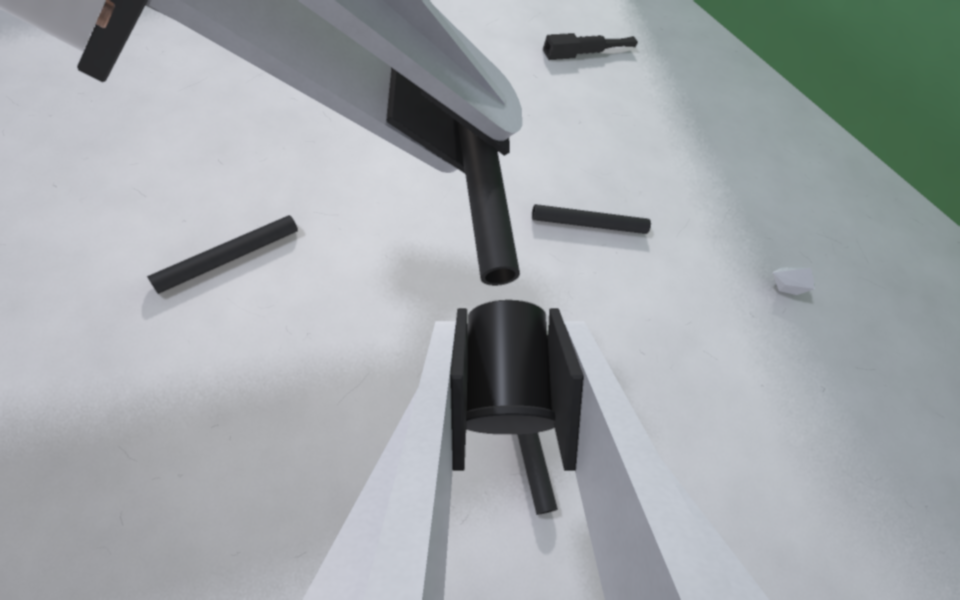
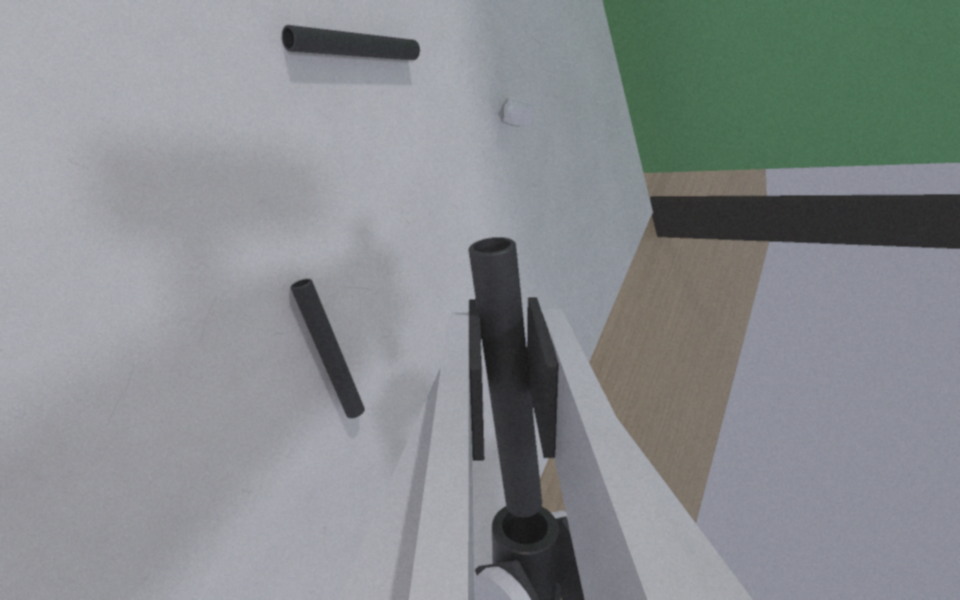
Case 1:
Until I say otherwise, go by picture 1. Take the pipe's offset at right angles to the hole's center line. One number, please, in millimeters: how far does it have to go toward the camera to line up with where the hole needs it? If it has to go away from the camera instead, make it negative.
-1 mm
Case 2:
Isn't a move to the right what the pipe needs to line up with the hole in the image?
Yes
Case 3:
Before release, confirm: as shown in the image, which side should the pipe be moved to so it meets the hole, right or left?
Right
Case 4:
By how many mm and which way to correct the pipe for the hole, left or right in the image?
1 mm right
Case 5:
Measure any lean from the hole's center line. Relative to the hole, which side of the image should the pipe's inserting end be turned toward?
Left
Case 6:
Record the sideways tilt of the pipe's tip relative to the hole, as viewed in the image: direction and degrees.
Right, 7°
